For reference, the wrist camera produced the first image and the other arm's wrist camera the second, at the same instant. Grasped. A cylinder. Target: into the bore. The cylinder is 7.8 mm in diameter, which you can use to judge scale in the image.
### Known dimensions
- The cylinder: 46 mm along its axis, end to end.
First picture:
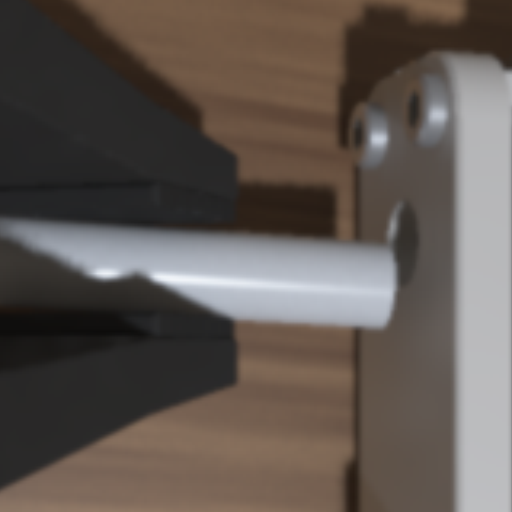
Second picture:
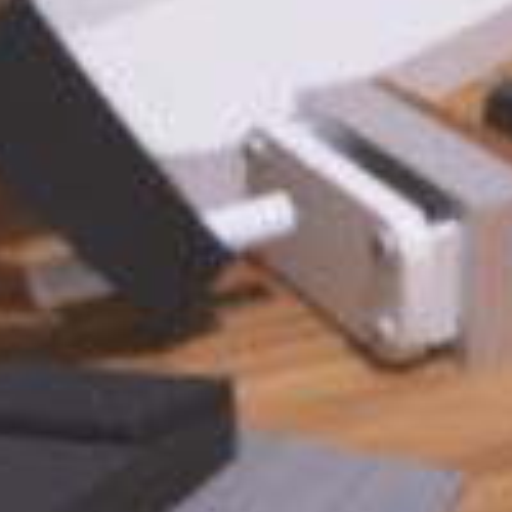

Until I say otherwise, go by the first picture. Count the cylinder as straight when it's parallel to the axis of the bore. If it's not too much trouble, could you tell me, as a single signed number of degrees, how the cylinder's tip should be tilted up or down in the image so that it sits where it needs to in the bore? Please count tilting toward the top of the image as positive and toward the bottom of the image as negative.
+3°

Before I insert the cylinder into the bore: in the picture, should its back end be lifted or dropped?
Dropped

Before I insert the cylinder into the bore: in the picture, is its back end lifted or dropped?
Lifted

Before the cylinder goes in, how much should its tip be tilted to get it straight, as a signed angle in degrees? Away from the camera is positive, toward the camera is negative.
+5°

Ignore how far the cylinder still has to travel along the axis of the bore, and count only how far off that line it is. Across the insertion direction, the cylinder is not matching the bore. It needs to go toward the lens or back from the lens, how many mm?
Back from the lens, 2 mm.

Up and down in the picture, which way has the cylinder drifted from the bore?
Down

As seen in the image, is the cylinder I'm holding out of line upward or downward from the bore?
downward

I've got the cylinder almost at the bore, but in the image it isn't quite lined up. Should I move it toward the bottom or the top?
top
